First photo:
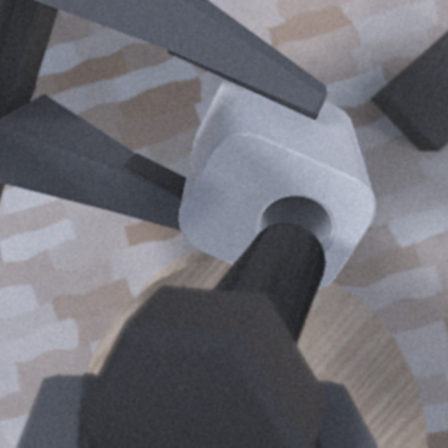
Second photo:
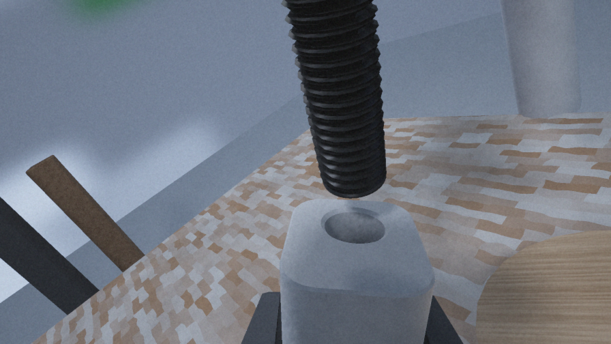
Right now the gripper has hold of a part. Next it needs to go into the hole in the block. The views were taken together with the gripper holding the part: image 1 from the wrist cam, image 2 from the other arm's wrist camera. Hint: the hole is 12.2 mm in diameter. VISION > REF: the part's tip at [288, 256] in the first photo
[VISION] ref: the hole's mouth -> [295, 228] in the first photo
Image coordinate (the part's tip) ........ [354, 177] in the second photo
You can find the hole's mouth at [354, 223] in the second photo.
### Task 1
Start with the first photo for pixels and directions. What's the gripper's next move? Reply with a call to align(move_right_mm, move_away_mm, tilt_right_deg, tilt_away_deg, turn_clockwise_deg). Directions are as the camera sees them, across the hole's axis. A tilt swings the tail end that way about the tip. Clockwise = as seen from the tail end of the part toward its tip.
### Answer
align(1.5, 1.9, 10, 18, 0)

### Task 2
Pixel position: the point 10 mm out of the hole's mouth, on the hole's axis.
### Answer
[298, 262]

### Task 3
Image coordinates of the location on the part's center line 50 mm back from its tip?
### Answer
[199, 410]

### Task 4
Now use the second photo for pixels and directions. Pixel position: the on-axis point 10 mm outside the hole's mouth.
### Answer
[357, 178]

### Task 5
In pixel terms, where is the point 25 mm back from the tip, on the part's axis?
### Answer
[334, 39]

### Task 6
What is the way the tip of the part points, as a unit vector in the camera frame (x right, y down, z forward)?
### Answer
[0.20, 0.76, 0.63]

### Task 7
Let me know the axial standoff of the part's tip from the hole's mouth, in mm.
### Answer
11.1 mm

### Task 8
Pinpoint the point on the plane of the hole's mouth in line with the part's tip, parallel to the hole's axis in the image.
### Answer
[350, 229]

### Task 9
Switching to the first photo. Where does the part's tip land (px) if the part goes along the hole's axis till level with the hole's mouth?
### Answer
[286, 219]

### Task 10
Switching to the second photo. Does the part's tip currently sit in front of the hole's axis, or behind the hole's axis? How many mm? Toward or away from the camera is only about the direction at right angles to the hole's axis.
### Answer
in front, 2.3 mm

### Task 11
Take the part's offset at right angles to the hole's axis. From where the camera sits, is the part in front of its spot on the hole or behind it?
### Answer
in front

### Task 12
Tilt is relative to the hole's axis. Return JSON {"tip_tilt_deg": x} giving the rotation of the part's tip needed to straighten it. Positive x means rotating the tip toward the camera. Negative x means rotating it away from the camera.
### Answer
{"tip_tilt_deg": 18.7}

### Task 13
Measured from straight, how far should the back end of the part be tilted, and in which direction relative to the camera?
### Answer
18.7°, away from the camera

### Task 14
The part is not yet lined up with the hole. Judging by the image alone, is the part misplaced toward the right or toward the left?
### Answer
Toward the left

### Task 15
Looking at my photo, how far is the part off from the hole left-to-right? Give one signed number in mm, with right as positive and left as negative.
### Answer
-0.7 mm
